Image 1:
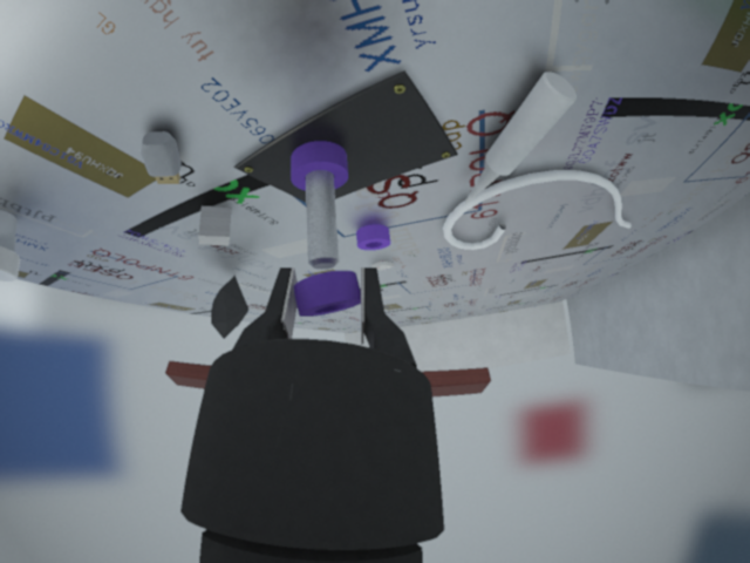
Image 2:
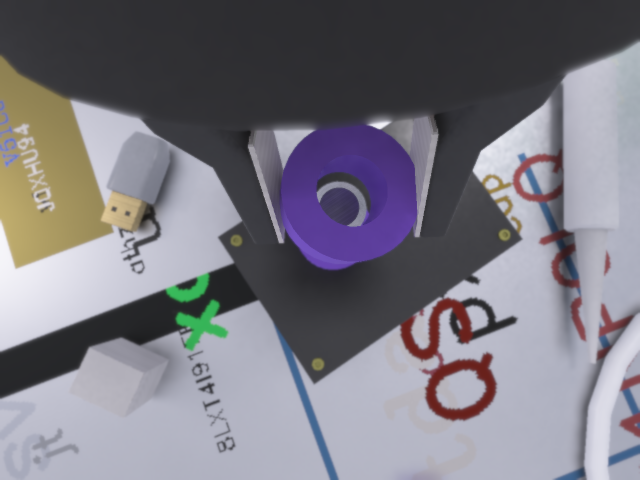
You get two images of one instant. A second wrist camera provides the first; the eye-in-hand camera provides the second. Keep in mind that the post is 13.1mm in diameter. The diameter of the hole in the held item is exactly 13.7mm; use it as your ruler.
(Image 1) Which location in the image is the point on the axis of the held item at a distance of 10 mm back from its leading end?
[330, 304]

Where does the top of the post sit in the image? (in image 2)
[339, 207]

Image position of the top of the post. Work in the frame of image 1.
[324, 266]

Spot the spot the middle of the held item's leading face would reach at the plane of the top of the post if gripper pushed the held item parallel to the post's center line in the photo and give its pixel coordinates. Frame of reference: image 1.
[324, 266]

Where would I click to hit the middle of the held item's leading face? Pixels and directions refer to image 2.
[340, 202]

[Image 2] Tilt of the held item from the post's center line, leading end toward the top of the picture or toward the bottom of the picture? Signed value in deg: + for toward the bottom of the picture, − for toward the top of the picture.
0.2

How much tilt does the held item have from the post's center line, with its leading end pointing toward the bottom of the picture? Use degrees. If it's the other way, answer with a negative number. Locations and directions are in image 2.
0.2

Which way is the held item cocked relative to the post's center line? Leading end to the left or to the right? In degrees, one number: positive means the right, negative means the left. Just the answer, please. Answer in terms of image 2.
-8.6

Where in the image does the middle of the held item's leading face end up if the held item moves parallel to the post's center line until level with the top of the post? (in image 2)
[339, 207]

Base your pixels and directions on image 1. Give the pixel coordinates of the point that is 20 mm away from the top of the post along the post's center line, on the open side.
[327, 313]

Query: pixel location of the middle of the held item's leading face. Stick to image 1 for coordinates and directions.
[324, 281]

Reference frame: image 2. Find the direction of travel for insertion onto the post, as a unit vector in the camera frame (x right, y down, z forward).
[0.01, 0.10, 1.00]

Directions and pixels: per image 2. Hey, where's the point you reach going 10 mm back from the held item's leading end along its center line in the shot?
[350, 192]

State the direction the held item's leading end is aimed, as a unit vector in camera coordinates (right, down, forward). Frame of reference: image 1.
[-0.24, -0.94, 0.23]
